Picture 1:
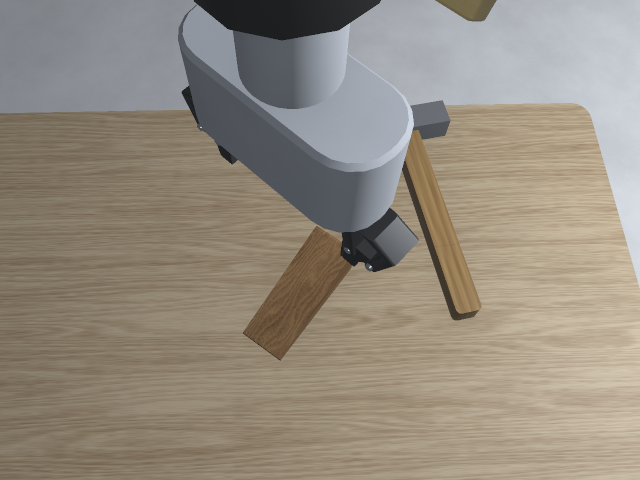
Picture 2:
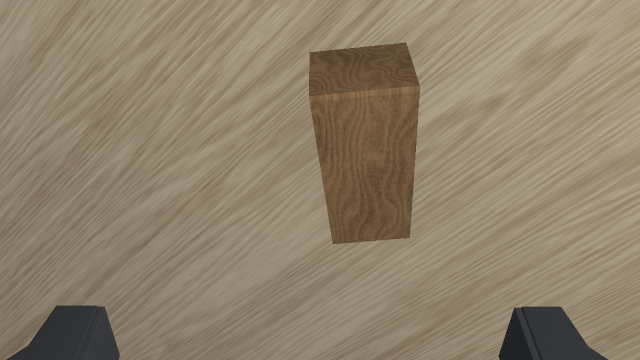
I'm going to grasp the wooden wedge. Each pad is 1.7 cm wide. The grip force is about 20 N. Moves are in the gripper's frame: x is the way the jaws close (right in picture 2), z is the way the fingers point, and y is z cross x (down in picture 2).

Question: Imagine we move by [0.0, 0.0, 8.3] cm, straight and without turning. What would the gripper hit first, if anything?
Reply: Nothing

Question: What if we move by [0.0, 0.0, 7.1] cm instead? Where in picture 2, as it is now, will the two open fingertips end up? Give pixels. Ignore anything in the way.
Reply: [174, 153] and [447, 155]

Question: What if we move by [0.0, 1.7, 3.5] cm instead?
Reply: [158, 273] and [461, 274]
